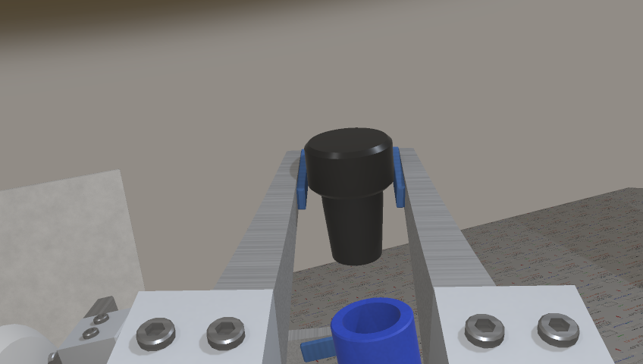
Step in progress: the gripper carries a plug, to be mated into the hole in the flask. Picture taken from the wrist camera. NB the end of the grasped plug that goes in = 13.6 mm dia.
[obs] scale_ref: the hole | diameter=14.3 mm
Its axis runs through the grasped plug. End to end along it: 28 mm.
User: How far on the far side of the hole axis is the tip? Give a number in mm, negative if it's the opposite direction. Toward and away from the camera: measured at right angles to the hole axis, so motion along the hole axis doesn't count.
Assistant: -2

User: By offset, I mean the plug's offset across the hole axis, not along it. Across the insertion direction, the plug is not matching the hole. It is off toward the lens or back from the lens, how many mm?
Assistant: Toward the lens, 2 mm.

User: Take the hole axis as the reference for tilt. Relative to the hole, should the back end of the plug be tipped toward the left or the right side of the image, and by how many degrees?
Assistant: Toward the left side, 5 degrees

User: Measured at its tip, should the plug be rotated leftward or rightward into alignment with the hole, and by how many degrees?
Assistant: Rightward, 5°

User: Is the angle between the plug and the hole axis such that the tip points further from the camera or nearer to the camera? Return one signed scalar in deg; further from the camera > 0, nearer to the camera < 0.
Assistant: +5

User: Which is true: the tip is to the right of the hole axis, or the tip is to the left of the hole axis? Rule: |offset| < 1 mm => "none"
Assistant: none
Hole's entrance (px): [371, 317]
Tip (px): [357, 253]
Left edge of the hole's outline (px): [342, 322]
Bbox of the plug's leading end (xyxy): [332, 241, 381, 265]
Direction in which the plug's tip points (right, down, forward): [0.09, 0.93, 0.37]
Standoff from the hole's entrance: 18 mm
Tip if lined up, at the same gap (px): [358, 249]
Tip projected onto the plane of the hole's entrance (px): [369, 321]
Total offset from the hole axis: 2 mm
